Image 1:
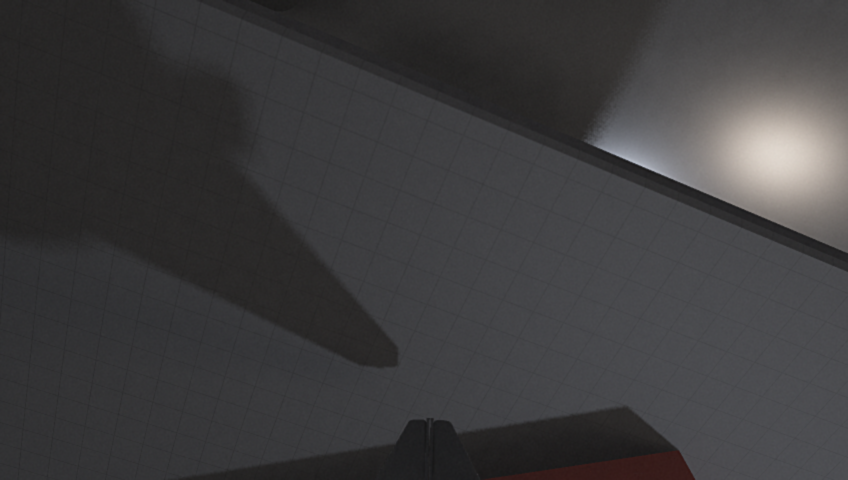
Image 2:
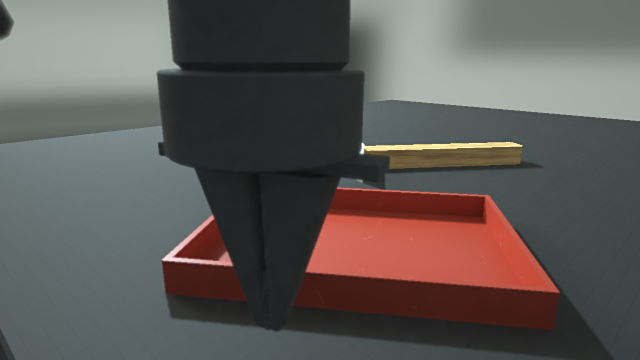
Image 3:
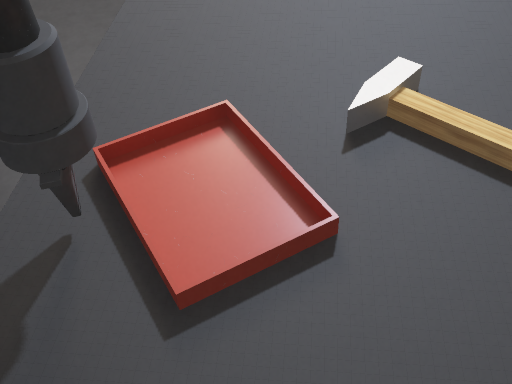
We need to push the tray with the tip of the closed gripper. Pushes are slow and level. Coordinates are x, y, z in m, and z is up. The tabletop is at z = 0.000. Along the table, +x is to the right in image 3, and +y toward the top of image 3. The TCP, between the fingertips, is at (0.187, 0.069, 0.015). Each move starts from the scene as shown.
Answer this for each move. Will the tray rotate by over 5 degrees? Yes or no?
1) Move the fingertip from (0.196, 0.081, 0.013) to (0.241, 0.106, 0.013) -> Yes
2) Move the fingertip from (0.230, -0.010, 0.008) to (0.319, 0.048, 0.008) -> Yes
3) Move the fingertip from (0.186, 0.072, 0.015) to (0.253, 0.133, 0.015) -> Yes
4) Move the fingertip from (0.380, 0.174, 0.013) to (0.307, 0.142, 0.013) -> Yes
